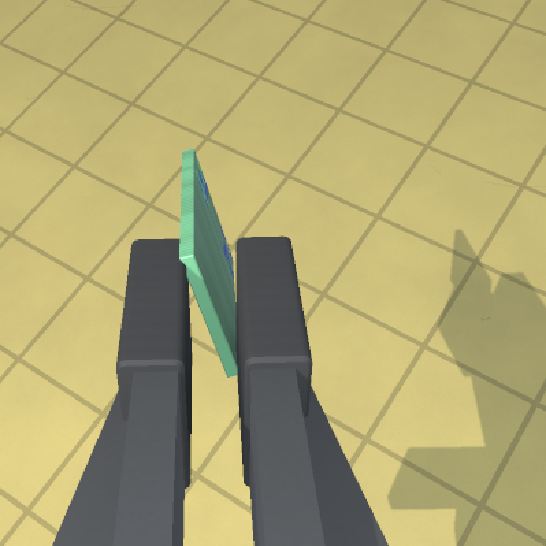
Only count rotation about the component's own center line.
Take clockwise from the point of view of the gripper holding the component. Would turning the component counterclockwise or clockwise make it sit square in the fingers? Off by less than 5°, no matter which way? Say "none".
clockwise
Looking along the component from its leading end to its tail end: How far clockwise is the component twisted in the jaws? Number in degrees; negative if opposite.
16
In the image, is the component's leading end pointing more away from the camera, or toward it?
away
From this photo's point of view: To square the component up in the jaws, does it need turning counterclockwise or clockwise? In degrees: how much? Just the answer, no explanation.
clockwise, 16°
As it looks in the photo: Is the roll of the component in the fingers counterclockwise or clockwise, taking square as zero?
counterclockwise
